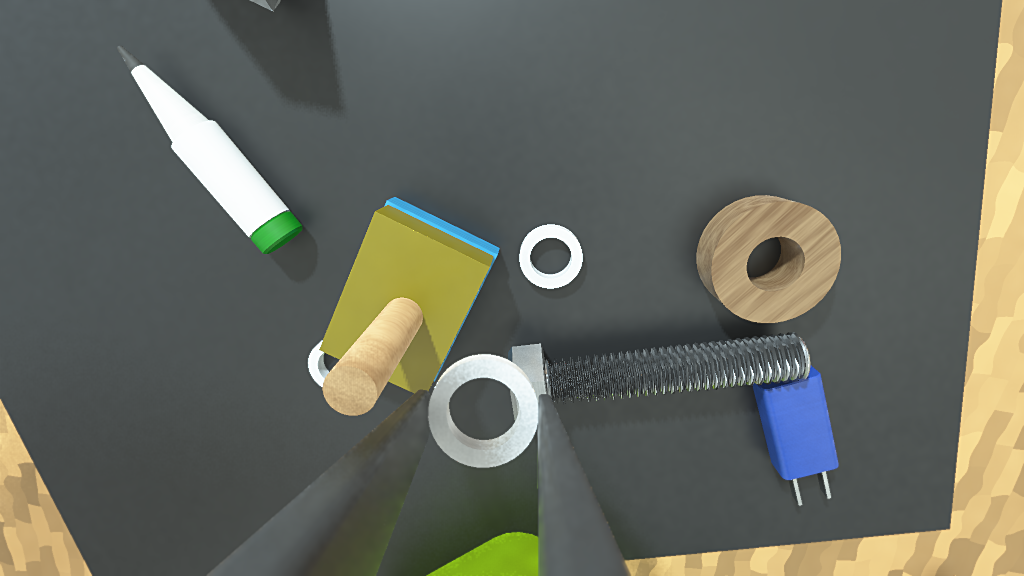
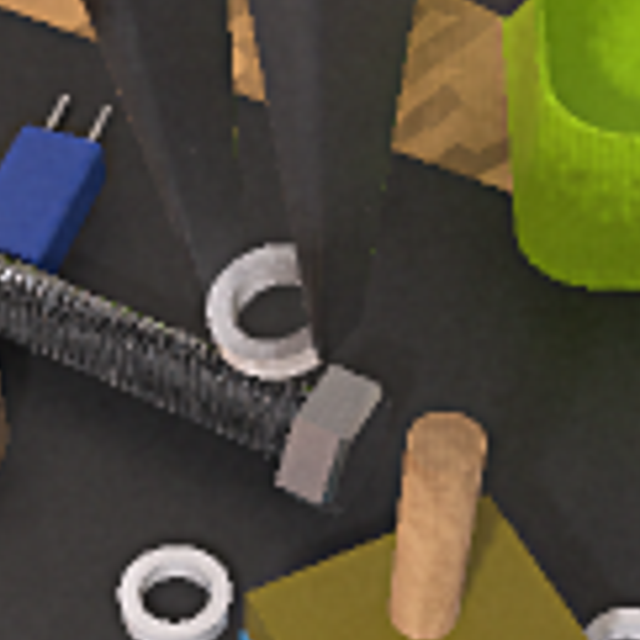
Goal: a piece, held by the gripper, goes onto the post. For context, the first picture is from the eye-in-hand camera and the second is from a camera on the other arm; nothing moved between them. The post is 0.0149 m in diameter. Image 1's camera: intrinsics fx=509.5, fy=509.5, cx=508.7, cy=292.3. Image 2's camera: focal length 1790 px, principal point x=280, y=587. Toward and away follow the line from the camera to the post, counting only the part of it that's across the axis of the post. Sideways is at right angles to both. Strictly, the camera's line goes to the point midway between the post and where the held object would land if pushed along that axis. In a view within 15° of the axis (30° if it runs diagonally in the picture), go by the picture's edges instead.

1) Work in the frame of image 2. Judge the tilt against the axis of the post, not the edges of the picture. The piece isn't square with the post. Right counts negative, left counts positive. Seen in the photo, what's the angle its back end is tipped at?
11°
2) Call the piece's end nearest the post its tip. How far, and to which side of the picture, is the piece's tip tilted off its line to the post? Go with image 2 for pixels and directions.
11° to the right
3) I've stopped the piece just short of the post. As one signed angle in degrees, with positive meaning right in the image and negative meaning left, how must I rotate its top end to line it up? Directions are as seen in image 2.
11°
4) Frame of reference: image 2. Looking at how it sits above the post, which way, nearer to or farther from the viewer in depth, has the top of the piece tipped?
Toward the viewer
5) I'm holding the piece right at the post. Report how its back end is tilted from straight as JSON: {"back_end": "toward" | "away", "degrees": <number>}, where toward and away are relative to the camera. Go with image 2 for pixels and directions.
{"back_end": "toward", "degrees": 9}
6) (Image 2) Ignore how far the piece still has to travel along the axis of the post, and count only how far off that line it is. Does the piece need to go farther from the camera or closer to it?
Closer to the camera, by 17.9 mm.
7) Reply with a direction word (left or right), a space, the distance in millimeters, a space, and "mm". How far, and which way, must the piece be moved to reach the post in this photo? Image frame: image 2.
right 32.9 mm
